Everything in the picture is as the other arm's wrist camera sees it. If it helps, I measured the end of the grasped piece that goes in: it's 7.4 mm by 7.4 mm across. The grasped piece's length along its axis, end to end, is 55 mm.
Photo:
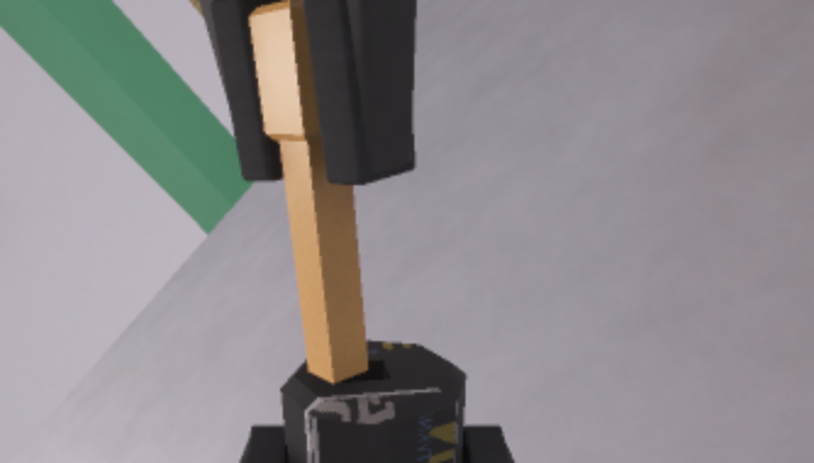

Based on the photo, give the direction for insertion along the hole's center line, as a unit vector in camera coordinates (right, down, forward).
[0.03, 0.90, 0.44]
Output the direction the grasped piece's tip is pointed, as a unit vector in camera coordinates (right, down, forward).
[0.08, 0.90, 0.43]
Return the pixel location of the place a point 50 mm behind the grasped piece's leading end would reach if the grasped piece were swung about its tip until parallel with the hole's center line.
(323, 41)
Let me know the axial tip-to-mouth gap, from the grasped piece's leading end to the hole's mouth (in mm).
1.8 mm
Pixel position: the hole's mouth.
(363, 370)
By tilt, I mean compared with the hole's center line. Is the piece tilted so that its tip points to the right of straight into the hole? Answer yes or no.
yes
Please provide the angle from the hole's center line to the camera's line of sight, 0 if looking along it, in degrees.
66°
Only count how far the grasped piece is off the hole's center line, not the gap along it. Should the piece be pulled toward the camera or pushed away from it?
pushed
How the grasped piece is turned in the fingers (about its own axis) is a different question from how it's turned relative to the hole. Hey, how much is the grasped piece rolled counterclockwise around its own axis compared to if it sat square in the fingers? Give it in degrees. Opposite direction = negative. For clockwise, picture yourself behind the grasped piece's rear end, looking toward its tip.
-9
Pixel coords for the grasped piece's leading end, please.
(338, 370)
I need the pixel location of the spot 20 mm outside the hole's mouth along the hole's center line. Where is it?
(360, 259)
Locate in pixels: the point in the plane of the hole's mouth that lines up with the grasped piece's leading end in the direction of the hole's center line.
(338, 380)
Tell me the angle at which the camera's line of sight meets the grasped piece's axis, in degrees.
66°
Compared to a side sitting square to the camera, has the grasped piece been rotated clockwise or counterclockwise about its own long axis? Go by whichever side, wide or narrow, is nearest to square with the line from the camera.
Counterclockwise
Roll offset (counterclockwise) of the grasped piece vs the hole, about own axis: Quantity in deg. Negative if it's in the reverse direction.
32
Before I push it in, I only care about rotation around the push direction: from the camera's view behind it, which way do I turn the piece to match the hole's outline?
Clockwise
